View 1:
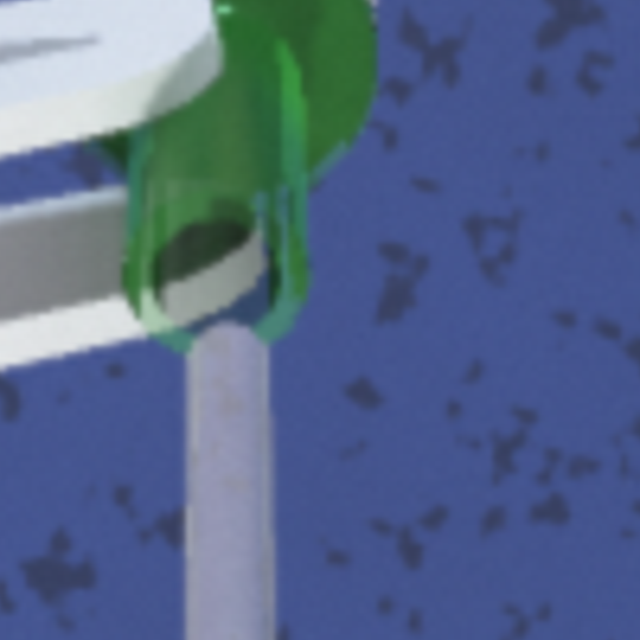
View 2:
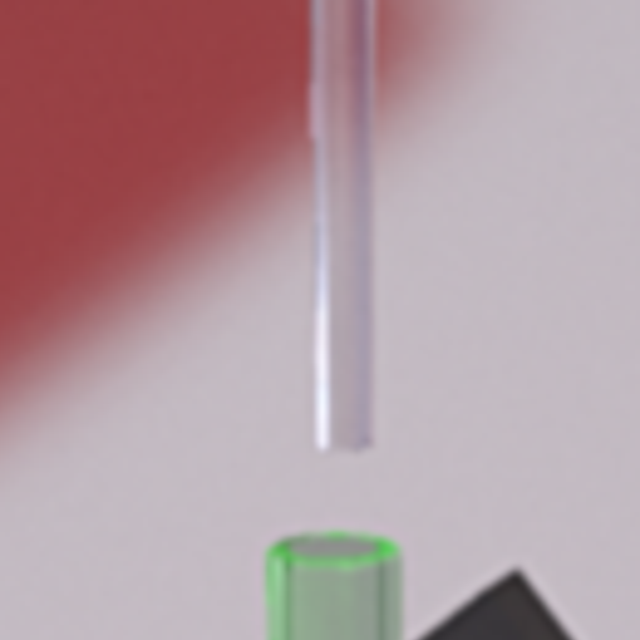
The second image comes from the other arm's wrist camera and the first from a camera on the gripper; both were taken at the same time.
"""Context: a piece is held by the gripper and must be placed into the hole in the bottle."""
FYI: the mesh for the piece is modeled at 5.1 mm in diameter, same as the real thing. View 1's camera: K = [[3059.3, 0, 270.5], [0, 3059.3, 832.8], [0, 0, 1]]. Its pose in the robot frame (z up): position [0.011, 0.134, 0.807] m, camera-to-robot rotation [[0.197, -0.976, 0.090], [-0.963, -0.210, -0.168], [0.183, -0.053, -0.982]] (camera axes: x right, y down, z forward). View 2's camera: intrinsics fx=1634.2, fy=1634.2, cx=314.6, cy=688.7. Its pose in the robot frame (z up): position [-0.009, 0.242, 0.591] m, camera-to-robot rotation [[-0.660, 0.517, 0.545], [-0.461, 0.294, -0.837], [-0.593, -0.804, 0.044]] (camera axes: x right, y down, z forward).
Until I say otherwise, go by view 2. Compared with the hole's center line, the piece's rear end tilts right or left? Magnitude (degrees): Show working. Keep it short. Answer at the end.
Tip at (345, 445)
30 mm back along its center line: (343, 93)
If it were straight, that would be at (341, 93)
The difference has a component of 1.9 px right
At about 11.79 px/mm, that's 1.9 / 11.79 = 0.2 mm
Its rear end leans asin(0.2 / 30) = 0° that way
So: 0°
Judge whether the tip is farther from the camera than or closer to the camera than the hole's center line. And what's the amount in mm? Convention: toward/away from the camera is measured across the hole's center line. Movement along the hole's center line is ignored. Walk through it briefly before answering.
View 2: tip at (345, 445), hole at (333, 547)
View 1: tip at (229, 359), hole at (215, 279)
Let g be the gap along the axis, d the offset away from view 2's camera, and s the offset to the right in view 2
s ≈ 1.2 mm
In view 2 it looks 9.2 mm out along the axis: 0.97 g + 0.24 d = 9.2
In view 1 it looks 0.9 mm across the axis (right is positive): 0.98 d + 0.22 s = 0.9
Solving: g = 9.3 mm, d = 0.6 mm
So: 0.6 mm farther
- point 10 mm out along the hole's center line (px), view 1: (215, 350)
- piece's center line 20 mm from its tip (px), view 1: (230, 520)
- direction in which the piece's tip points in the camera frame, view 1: [-0.01, -0.60, 0.80]
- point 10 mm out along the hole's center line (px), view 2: (332, 439)
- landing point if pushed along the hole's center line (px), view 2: (346, 545)
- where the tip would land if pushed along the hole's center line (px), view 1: (229, 293)
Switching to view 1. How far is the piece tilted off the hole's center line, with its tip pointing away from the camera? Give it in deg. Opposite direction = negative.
0
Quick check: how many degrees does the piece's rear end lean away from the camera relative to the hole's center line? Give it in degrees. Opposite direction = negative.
0
